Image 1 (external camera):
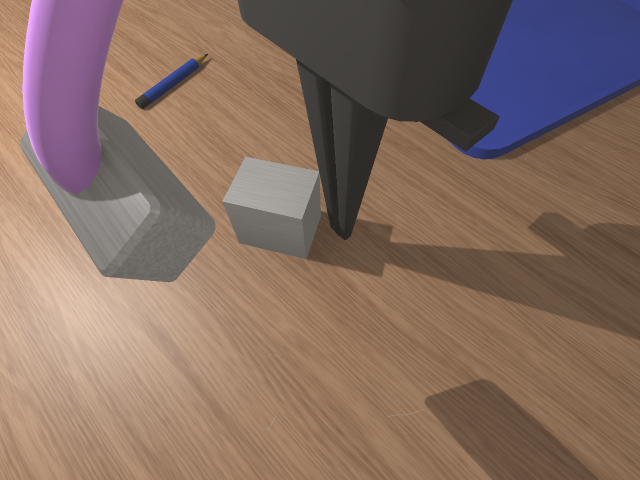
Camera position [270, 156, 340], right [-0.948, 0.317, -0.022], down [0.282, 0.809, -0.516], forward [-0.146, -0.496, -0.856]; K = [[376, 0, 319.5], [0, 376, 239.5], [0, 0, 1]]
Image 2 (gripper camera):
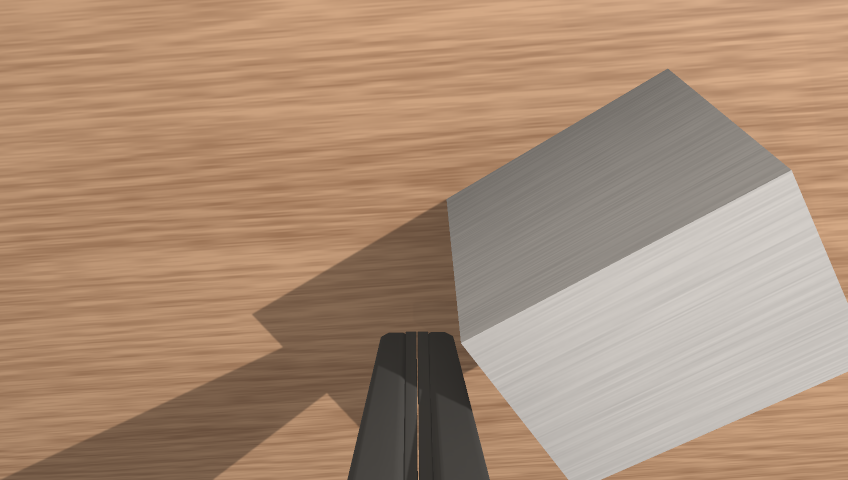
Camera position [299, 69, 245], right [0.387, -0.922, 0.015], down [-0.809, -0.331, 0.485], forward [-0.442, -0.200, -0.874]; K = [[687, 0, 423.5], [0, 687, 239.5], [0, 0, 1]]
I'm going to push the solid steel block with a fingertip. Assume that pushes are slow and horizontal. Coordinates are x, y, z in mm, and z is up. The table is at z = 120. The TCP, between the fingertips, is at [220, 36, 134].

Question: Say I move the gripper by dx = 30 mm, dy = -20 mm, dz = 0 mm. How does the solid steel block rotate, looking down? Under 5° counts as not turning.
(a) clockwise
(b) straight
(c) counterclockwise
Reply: b

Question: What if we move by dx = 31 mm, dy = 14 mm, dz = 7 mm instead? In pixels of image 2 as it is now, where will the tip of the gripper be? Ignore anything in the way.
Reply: [408, 204]
